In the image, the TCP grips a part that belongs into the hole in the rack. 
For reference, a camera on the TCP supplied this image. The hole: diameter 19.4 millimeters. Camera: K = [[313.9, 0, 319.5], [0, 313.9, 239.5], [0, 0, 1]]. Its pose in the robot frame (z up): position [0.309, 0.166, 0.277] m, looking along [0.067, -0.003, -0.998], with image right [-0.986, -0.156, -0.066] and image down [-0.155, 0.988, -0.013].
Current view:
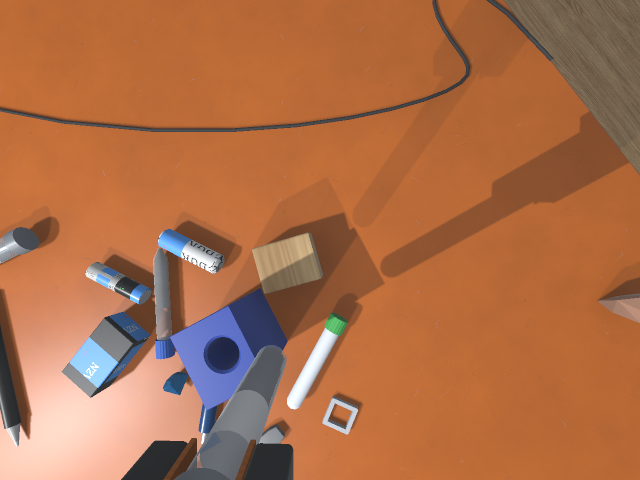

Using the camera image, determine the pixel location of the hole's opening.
(222, 354)
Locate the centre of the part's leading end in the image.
(271, 359)
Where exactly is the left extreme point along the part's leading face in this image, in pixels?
(258, 359)
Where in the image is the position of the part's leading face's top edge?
(271, 345)
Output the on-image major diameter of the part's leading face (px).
27
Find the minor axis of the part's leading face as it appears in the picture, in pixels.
26
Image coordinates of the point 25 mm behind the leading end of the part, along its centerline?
(262, 379)
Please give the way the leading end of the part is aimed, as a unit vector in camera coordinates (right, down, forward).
[0.03, -0.02, 1.00]
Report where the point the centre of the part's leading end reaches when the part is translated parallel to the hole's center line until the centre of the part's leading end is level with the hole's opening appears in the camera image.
(272, 358)
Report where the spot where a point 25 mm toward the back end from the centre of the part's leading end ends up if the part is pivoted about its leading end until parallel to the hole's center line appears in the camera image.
(260, 377)
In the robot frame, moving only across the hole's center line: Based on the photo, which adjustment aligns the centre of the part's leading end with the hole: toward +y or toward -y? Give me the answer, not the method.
+y
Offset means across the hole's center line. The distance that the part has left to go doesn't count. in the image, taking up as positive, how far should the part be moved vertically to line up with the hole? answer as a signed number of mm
+1.9 mm
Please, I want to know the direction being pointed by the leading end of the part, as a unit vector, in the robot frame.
[0.04, -0.03, -1.00]
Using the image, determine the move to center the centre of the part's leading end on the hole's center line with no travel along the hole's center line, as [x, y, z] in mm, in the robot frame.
[29.3, 2.7, 0.0]
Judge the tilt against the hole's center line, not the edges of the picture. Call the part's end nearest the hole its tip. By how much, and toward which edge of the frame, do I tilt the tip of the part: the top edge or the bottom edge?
1.9° toward the bottom edge
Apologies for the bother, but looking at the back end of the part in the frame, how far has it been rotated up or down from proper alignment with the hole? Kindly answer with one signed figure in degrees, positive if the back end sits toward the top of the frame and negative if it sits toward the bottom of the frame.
-1.9°
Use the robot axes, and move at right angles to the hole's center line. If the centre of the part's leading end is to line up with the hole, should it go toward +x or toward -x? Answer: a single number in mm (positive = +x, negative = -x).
29.3
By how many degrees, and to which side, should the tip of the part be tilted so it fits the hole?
1.8° to the right
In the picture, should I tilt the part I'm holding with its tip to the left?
No
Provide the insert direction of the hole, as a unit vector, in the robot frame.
[0.00, 0.00, -1.00]
